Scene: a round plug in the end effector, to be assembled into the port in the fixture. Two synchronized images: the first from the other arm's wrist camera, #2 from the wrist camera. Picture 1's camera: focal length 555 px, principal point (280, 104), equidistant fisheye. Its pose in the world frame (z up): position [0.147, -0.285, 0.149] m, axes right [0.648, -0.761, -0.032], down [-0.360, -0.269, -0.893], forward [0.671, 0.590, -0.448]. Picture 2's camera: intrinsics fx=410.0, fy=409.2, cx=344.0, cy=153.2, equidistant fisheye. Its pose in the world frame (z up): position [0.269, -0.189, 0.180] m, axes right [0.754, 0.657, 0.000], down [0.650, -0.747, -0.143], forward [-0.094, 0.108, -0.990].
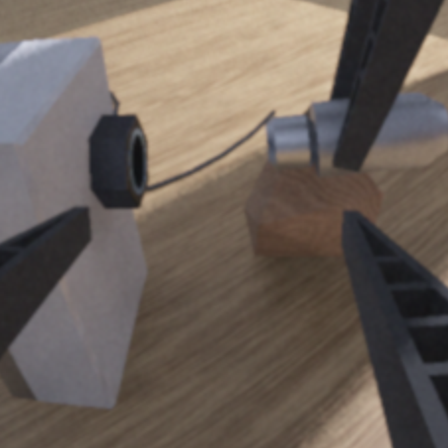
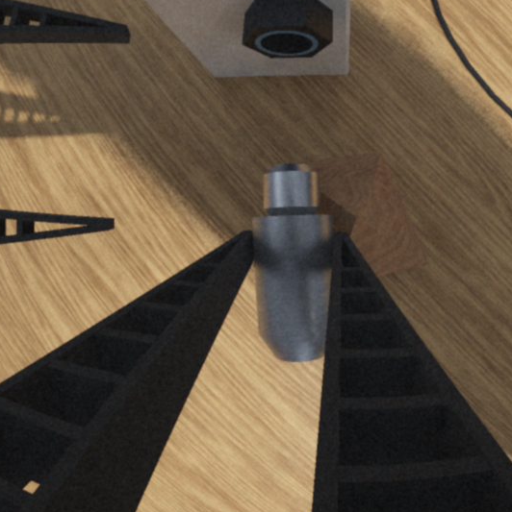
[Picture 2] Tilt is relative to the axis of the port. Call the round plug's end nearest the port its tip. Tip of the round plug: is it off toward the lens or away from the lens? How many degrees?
Away from the lens, 3°
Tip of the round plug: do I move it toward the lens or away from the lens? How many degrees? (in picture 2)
Toward the lens, 3°
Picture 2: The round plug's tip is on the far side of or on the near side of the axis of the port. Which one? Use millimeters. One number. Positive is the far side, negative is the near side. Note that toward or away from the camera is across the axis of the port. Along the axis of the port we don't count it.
-3.4
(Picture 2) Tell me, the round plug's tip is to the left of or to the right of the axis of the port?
right
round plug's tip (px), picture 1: (267, 144)
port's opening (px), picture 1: (138, 161)
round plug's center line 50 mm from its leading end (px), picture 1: (432, 128)
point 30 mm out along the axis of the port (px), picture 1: (238, 159)
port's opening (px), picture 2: (286, 43)
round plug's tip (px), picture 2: (290, 166)
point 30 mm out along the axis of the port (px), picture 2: (283, 139)
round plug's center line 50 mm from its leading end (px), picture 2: (299, 343)
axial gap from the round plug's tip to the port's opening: 38.4 mm
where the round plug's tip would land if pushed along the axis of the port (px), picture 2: (294, 39)
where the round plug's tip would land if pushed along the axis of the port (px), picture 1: (138, 147)
